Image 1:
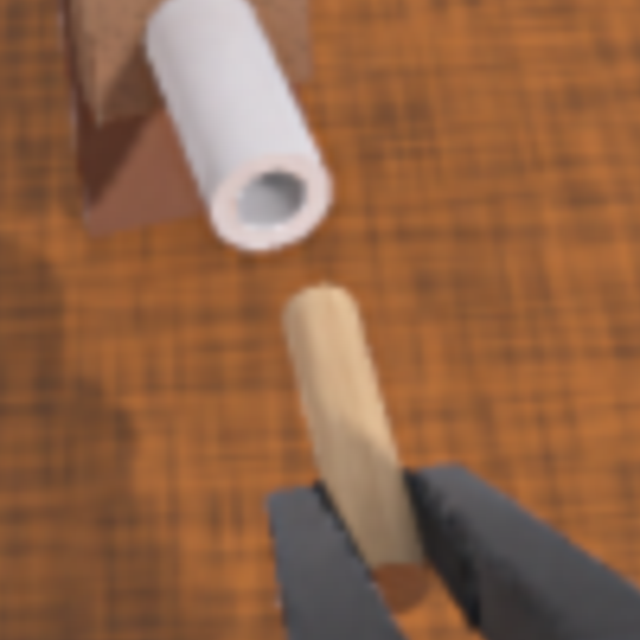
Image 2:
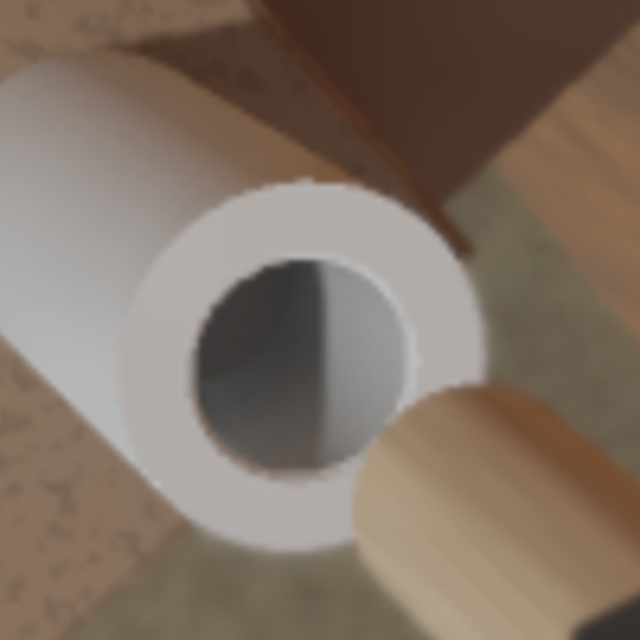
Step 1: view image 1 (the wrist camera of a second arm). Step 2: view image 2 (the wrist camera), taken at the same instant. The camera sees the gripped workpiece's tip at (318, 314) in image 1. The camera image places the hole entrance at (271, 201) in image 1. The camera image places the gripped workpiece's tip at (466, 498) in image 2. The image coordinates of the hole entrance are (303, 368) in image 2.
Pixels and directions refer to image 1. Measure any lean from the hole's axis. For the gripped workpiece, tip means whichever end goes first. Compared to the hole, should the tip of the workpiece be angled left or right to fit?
Left.

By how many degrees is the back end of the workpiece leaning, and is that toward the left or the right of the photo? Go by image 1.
6°, toward the left.

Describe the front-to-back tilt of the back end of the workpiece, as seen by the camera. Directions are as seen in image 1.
Leaning toward the camera

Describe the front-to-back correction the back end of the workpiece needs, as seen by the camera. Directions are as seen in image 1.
Leaning away from the camera
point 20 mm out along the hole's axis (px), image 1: (312, 298)
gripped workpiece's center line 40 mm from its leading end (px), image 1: (378, 543)
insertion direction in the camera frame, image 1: [-0.26, -0.63, 0.73]
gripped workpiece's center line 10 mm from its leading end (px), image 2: (565, 586)
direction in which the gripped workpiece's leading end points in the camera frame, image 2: [-0.40, -0.37, 0.84]
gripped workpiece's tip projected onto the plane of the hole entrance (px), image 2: (302, 370)
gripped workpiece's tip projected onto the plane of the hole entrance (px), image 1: (271, 200)
